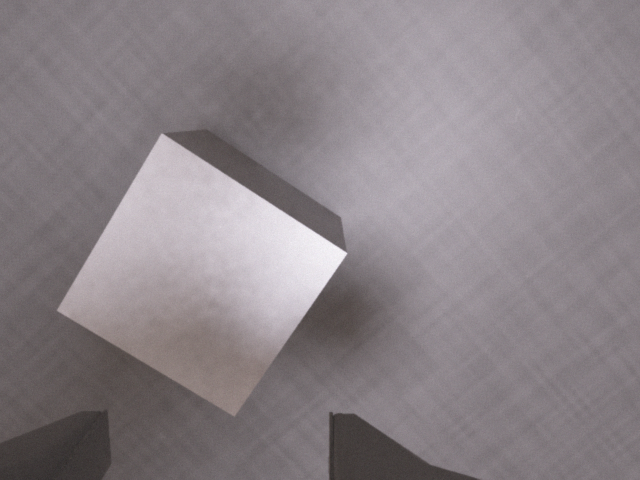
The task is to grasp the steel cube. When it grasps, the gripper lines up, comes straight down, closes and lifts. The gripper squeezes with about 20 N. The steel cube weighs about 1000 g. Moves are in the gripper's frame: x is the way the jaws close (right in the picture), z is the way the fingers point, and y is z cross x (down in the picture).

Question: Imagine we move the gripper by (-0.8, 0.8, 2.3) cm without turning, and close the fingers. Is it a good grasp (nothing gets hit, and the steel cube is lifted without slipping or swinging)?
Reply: No.

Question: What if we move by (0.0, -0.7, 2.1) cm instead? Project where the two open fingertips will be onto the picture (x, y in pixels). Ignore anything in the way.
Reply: (140, 360) and (328, 362)

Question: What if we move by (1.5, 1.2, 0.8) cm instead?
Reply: (195, 468) and (397, 470)
